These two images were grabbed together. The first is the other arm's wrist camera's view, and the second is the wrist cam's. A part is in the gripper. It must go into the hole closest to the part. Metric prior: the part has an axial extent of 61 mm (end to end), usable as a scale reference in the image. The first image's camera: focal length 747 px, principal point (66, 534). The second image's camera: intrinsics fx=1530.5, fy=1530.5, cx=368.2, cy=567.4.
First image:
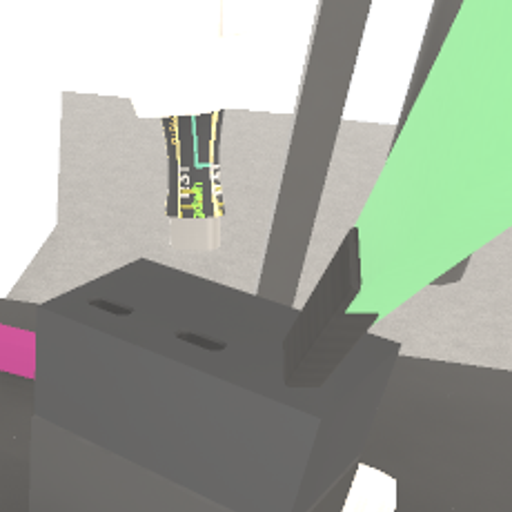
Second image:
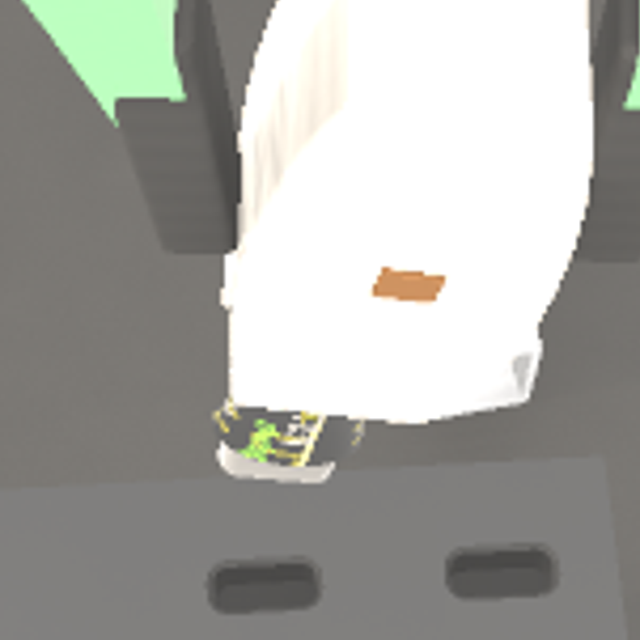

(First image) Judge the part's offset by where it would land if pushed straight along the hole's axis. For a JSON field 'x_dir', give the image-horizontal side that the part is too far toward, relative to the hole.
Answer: left
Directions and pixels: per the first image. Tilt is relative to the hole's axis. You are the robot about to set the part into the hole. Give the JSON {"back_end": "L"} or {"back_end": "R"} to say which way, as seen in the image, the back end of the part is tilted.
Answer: {"back_end": "L"}
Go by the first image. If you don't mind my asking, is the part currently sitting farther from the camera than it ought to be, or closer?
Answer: closer
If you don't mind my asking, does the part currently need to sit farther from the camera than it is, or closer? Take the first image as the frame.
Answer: farther
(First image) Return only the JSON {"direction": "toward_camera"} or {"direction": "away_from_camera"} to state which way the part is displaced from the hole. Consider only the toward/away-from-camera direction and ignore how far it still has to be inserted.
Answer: {"direction": "toward_camera"}
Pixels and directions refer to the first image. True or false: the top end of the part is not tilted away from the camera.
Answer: False
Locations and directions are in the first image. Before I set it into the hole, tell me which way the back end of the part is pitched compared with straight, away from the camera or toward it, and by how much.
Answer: Away from the camera by 6°
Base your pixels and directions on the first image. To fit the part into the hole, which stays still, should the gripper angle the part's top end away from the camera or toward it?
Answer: Angle the top end 6 degrees toward the camera.
